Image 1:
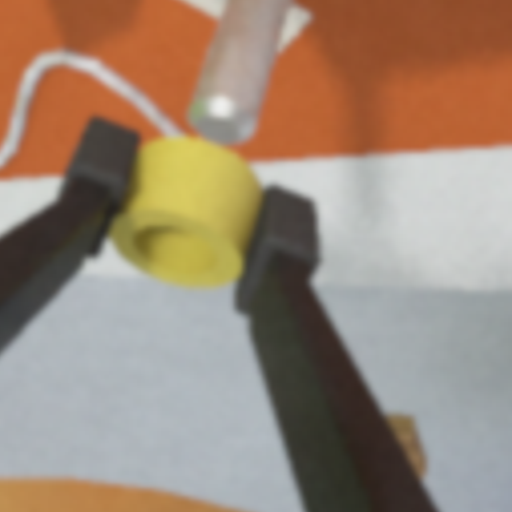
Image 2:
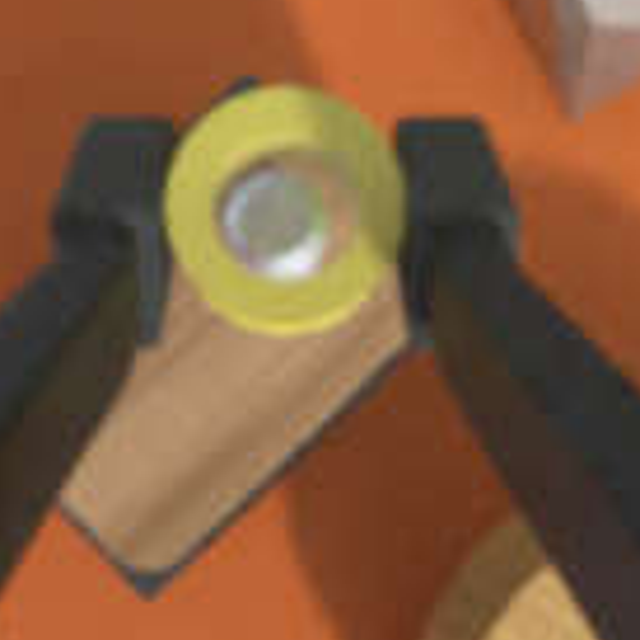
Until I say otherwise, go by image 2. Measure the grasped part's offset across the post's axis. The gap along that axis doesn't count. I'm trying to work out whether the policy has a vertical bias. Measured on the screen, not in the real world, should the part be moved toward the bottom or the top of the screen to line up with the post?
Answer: Top
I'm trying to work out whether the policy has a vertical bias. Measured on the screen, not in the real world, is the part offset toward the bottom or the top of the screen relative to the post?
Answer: Bottom
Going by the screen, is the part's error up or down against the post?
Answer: The error is down on the screen.
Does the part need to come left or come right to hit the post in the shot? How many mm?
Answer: Left, 0.8 mm
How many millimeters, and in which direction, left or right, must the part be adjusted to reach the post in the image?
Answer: 0.8 mm, left
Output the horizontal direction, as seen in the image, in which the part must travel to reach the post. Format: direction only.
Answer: left
